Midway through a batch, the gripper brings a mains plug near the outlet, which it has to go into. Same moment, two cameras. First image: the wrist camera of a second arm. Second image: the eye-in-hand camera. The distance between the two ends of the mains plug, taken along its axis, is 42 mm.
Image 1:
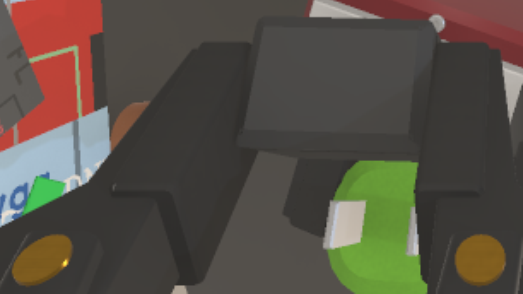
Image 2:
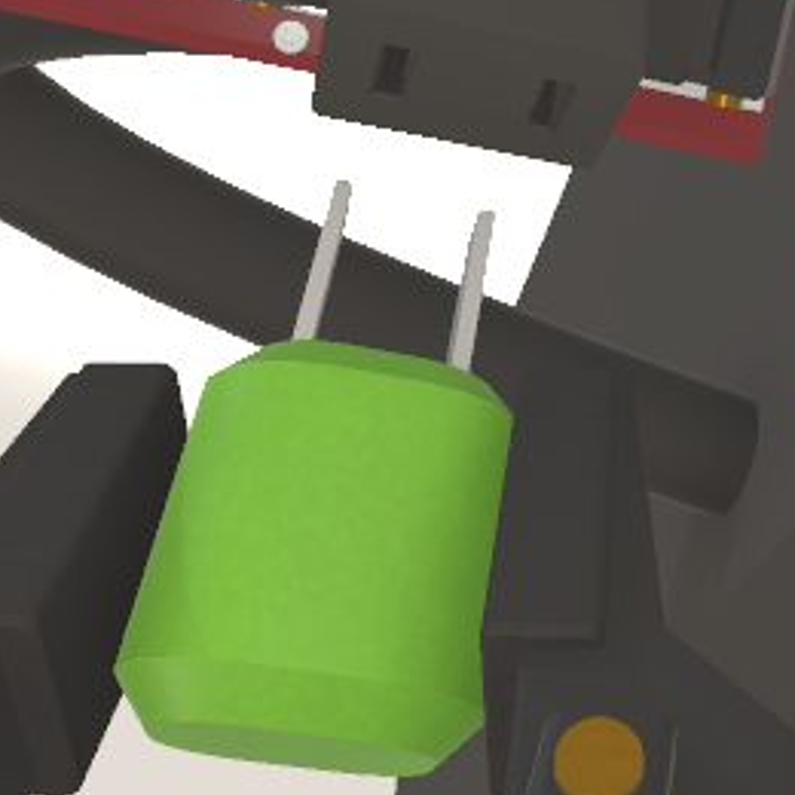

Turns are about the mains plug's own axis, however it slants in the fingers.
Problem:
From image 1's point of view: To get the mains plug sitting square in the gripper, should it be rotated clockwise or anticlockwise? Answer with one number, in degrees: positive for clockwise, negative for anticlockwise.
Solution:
15

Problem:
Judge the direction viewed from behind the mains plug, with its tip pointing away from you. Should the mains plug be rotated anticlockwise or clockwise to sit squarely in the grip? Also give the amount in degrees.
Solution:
15 degrees anticlockwise

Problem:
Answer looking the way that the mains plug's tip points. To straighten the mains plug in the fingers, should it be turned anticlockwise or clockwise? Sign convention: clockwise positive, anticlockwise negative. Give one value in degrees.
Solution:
-15

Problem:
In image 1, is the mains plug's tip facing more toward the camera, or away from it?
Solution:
toward

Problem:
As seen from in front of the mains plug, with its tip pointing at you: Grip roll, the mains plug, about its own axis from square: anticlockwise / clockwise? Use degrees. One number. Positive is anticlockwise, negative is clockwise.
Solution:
15
